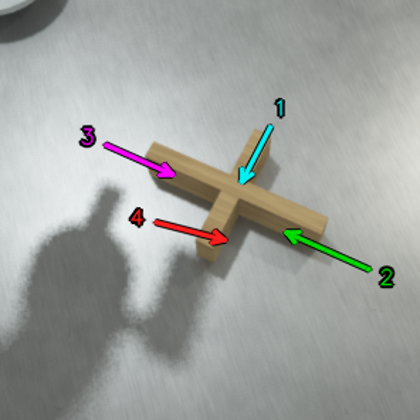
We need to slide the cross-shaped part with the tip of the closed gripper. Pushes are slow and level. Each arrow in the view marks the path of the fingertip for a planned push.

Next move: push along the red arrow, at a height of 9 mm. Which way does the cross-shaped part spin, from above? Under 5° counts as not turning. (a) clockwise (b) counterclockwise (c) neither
b
